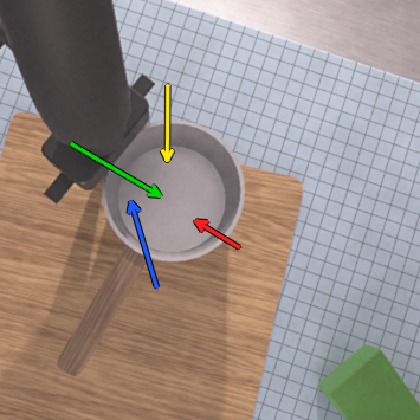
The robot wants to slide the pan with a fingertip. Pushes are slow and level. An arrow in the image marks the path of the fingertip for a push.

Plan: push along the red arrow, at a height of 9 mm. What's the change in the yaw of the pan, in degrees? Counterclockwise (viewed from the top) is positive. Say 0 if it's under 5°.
0
